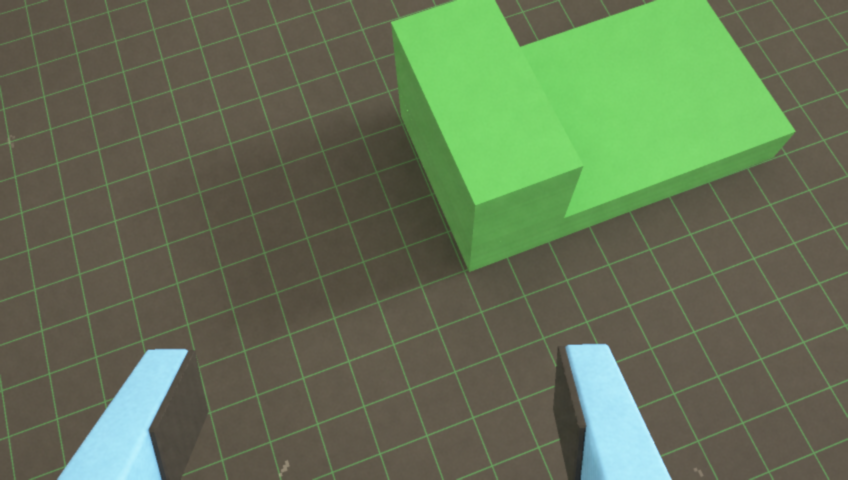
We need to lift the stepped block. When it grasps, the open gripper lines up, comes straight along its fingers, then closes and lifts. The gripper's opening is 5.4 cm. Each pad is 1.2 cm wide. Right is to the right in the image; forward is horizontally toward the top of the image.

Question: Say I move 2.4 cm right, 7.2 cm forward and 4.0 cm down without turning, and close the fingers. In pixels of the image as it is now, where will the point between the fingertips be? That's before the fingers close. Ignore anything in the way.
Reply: (498, 116)

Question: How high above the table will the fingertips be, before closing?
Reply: 3.2 cm

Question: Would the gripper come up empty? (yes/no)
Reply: no

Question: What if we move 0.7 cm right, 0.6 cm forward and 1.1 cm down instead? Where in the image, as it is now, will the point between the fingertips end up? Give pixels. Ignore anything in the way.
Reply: (427, 357)

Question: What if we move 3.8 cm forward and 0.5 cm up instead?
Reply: (380, 148)

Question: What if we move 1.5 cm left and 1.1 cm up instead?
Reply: (264, 364)
